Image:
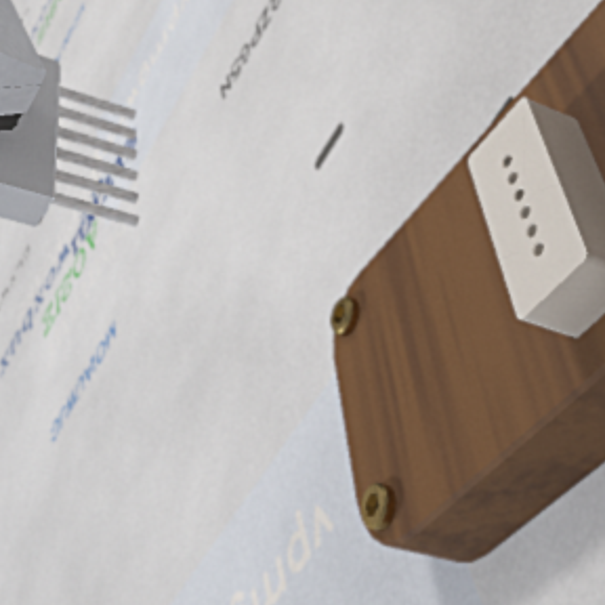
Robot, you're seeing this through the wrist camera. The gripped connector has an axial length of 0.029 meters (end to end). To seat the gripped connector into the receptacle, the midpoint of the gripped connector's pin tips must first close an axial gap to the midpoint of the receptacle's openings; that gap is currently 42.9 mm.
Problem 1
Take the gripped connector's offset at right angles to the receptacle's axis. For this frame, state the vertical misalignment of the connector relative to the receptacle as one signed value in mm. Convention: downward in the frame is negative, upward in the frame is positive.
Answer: -8.8 mm
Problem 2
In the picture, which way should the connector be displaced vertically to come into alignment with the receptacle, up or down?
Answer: Up
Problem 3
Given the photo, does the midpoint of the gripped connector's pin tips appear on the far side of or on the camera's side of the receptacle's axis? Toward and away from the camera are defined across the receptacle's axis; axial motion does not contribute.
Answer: Camera's side
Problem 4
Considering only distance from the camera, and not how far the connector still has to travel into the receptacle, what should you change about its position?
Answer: Move it farther from the camera
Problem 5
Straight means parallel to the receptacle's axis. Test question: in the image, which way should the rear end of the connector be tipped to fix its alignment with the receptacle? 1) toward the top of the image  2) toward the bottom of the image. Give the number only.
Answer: 1
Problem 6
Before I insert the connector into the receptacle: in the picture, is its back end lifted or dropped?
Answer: Dropped
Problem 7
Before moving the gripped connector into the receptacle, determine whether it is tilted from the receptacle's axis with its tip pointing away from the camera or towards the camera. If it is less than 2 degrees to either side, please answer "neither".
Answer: neither
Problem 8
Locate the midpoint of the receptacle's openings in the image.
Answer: (521,203)
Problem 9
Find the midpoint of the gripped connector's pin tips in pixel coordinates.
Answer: (135,165)
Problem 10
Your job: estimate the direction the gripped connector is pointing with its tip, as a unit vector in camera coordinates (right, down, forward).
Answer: [0.89, 0.29, 0.36]
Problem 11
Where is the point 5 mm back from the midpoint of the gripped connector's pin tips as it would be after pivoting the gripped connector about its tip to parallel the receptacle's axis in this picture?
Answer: (80,147)
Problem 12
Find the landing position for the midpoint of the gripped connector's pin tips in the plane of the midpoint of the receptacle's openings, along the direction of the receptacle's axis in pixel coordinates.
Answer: (535,301)
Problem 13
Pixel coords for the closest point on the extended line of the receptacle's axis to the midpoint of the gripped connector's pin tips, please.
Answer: (147,62)
